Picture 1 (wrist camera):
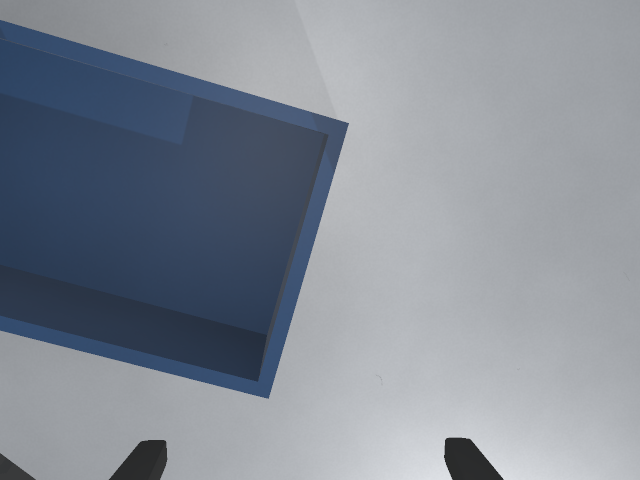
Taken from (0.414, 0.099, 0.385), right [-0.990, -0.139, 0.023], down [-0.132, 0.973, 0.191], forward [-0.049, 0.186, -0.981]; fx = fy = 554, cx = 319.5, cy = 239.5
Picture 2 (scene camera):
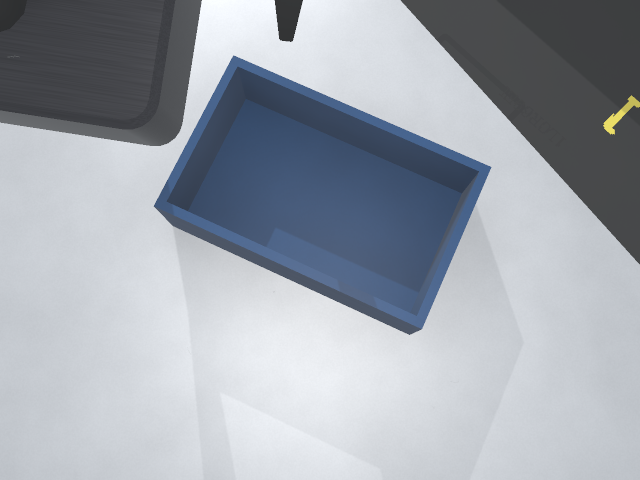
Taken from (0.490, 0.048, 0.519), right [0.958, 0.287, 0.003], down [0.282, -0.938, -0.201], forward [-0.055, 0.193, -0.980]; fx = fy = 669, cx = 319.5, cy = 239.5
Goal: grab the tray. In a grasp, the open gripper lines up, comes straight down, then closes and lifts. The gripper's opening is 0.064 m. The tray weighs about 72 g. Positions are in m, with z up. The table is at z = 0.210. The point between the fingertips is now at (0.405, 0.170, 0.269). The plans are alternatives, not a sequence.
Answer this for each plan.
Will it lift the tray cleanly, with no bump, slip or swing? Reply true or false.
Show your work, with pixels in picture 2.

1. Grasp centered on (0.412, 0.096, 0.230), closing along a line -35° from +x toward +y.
Open fingertips: (138, 166) and (223, 276)
Their height above the table: 0.020 m
Way in: clear.
The fingers overlap it by 0.018 m from their tips.
They meet a corner or a slope.
That's too steep for friction to hold.
Answer: false

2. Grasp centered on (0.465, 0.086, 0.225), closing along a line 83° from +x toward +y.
Open fingertips: (257, 344) and (315, 212)
Their height above the table: 0.015 m
Way in: clear.
The fingers overlap it by 0.023 m from their tips.
Width at the pads: 0.003 m
Once gripped, the pads press on it head-on.
Weight: about 72 g
Center of mass: (323, 201), 0.035 m horizontally from the middle of where it's gripped
The pads can hold that.
Answer: true

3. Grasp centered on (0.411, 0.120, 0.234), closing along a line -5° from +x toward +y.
Open fingertips: (129, 141) and (261, 192)
Their height above the table: 0.024 m
Way in: clear.
The fingers overlap it by 0.014 m from their tips.
Width at the pads: 0.003 m
Once gripped, the pads press on it head-on.
Weight: about 72 g
Center of mass: (323, 201), 0.060 m horizontally from the middle of where it's gripped
The pads can hold that.
Answer: true

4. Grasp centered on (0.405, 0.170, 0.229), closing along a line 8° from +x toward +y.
Open fingertips: (150, 57) and (285, 77)
Their height above the table: 0.019 m
Way in: clear.
The fingers overlap it by 0.018 m from their tips.
They only catch its edge, so the first finger pushes it aside.
Answer: false

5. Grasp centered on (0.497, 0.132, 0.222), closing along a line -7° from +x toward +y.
Open fingertips: (320, 176) and (449, 230)
Their height above the table: 0.012 m
Way in: a finger hits the tray at (459, 223).
Answer: false
